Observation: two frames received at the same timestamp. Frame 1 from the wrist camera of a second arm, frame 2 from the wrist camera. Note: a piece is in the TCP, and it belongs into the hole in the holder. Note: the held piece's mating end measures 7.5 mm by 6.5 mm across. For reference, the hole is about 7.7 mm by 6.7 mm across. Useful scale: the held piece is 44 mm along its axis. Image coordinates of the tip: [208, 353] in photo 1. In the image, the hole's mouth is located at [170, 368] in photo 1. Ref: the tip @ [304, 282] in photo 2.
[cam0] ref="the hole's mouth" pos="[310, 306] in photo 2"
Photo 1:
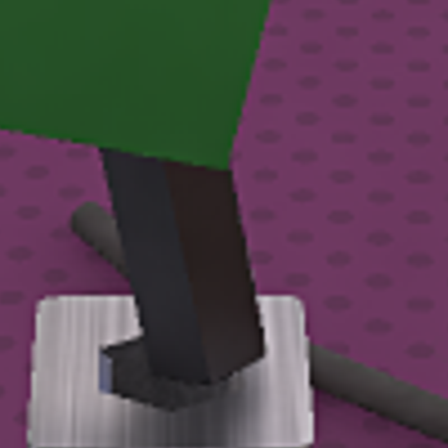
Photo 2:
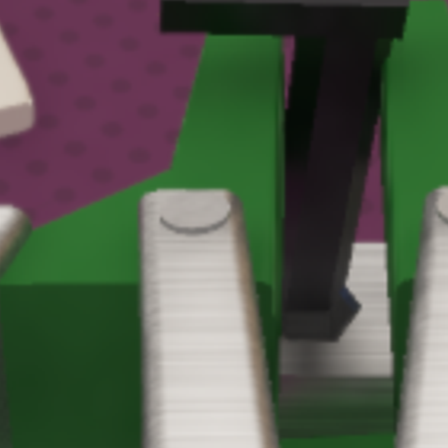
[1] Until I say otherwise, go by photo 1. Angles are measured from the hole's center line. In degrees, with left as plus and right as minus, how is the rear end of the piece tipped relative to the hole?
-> +10°
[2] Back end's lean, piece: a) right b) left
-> b
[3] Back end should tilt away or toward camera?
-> away
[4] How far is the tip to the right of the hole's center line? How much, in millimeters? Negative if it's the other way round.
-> 2
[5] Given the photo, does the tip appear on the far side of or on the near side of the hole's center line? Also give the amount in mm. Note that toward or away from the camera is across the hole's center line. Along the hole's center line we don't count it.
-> 0 mm
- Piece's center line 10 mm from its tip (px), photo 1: [175, 201]
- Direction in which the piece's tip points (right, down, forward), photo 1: [0.18, 0.82, 0.55]
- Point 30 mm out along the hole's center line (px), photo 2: [319, 47]
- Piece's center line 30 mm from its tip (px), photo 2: [338, 73]
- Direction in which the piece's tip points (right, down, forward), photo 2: [-0.09, 0.68, 0.73]
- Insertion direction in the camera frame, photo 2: [-0.03, 0.80, 0.60]
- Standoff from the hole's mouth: 1 mm
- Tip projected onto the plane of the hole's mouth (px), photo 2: [304, 288]
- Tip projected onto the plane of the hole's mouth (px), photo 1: [208, 364]
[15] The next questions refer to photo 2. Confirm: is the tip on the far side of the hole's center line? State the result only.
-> Yes
